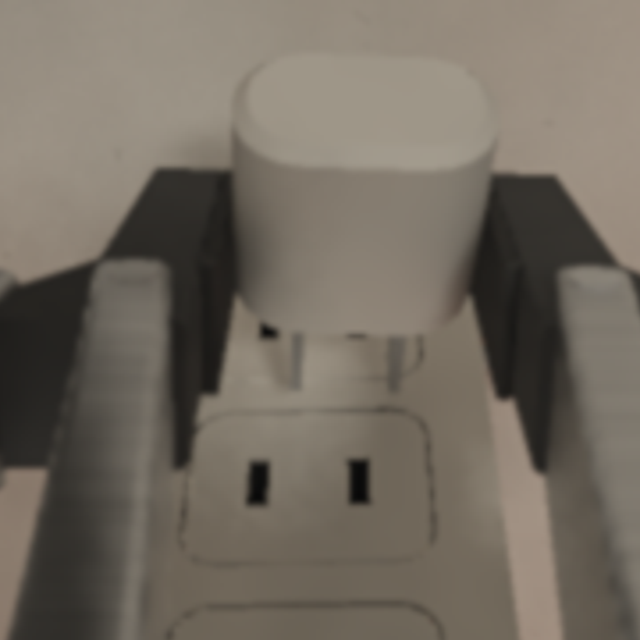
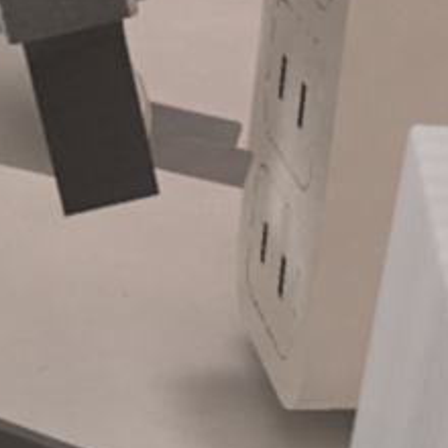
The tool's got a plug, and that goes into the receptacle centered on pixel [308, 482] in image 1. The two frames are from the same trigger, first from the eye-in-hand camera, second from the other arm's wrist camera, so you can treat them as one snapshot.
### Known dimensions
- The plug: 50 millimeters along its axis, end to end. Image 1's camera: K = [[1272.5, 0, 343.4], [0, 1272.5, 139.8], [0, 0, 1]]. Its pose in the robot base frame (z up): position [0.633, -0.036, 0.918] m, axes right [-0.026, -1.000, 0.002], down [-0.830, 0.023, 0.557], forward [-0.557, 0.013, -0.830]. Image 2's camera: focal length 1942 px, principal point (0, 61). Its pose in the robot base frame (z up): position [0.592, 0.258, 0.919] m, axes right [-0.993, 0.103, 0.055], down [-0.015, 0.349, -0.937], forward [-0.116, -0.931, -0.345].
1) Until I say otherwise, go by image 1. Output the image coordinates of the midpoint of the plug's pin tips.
(344, 373)
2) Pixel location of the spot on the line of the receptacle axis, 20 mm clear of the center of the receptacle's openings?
(301, 366)
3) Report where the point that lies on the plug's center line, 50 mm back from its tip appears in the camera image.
(366, 101)
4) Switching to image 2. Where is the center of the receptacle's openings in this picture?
(292, 91)
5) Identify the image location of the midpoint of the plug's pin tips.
(243, 155)
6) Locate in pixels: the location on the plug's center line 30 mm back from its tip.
(69, 114)
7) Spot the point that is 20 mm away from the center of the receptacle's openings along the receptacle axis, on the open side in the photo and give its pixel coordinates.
(170, 89)
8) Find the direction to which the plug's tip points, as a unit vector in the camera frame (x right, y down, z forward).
[0.97, 0.23, 0.12]
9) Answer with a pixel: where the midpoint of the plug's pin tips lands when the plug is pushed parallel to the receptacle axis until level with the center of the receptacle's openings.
(276, 155)
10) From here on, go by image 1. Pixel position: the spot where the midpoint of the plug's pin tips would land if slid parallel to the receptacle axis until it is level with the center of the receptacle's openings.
(345, 403)
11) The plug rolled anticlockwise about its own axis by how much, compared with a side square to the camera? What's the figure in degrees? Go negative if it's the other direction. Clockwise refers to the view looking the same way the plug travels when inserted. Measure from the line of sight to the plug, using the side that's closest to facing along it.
4
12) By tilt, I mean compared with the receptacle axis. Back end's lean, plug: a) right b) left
a
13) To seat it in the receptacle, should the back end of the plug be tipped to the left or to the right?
left
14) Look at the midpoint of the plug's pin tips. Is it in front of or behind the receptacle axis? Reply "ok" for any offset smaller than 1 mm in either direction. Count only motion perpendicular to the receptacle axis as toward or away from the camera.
behind
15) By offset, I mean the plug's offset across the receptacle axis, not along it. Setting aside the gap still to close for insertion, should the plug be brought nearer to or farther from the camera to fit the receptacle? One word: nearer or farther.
nearer
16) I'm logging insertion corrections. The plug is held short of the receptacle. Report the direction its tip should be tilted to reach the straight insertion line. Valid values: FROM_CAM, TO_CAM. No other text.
TO_CAM
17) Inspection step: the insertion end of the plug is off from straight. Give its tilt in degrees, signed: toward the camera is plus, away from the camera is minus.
-12°
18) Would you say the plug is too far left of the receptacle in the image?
No
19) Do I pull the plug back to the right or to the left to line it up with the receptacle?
left
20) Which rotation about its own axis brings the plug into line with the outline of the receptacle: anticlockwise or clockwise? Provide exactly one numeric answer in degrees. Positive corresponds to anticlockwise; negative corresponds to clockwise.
0
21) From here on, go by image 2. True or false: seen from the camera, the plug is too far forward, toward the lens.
False
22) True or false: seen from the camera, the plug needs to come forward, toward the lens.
True
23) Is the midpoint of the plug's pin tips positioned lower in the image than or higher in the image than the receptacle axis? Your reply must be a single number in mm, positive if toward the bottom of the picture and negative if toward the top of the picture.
10.6
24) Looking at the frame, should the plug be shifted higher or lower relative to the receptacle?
Higher
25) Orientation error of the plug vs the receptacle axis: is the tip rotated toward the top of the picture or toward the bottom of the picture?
down
